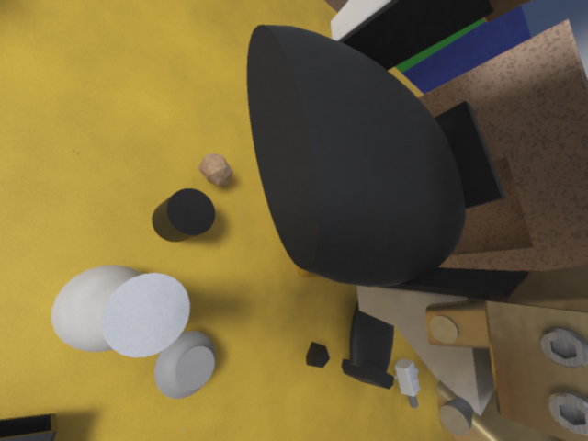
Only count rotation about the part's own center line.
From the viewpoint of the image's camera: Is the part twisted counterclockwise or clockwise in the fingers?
counterclockwise

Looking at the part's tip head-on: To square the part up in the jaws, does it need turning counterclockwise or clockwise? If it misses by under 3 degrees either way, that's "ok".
counterclockwise

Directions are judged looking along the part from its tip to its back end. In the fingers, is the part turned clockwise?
yes

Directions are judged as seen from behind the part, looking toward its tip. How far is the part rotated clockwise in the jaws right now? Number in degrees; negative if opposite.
-10.7
